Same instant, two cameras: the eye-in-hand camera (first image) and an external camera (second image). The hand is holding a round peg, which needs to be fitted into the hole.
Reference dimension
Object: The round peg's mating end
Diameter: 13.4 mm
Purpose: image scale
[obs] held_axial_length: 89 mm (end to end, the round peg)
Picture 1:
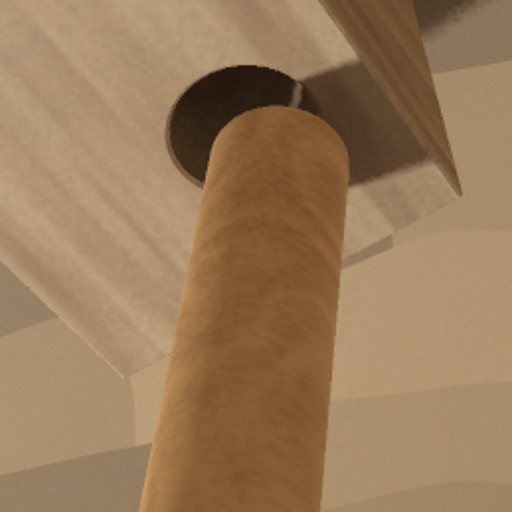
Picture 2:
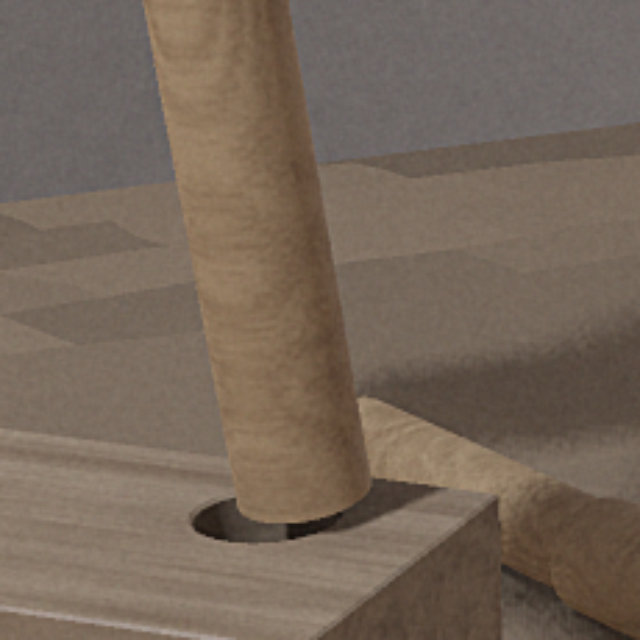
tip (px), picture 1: [279, 165]
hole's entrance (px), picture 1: [244, 133]
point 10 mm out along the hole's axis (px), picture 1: [249, 195]
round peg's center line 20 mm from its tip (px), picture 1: [260, 301]
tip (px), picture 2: [304, 492]
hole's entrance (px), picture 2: [266, 515]
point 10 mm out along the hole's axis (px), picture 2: [263, 422]
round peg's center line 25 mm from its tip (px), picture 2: [264, 269]
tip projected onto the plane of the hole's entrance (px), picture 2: [305, 514]
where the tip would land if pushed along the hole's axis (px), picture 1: [277, 151]
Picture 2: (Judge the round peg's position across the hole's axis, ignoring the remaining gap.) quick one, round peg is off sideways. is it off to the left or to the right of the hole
to the right
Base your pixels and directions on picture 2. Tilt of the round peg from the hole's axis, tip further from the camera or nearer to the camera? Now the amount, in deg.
further, 4 degrees
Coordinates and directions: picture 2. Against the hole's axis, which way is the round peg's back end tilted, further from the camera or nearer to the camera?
nearer
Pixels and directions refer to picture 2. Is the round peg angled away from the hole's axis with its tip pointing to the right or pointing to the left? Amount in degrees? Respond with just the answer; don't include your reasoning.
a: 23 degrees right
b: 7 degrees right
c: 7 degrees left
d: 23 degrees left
b
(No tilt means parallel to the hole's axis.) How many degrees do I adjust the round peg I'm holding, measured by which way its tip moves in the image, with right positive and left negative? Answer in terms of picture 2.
-7°
